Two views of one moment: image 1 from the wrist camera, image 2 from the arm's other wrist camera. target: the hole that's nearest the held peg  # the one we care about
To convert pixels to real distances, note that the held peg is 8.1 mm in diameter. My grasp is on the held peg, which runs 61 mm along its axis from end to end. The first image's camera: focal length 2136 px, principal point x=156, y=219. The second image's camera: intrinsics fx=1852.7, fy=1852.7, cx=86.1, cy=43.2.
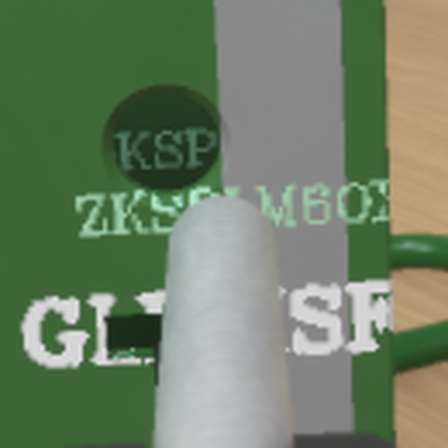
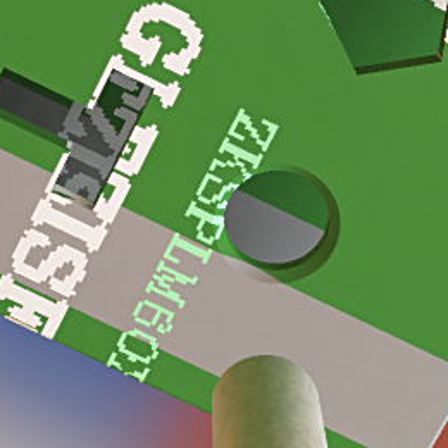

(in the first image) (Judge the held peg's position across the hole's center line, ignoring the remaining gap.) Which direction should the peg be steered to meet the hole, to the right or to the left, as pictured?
It should be steered to the left.
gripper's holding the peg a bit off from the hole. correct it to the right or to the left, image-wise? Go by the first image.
to the left
